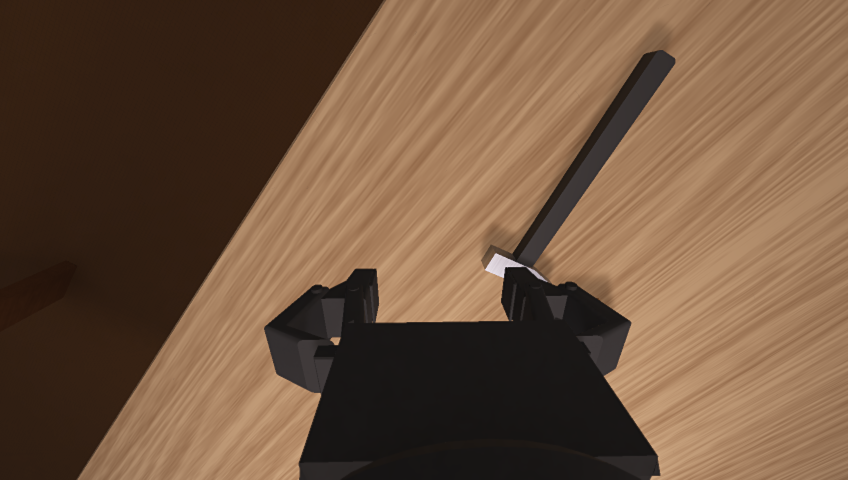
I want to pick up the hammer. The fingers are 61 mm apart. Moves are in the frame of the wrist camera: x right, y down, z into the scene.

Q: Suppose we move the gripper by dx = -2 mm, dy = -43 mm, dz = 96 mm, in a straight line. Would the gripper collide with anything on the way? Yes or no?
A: No
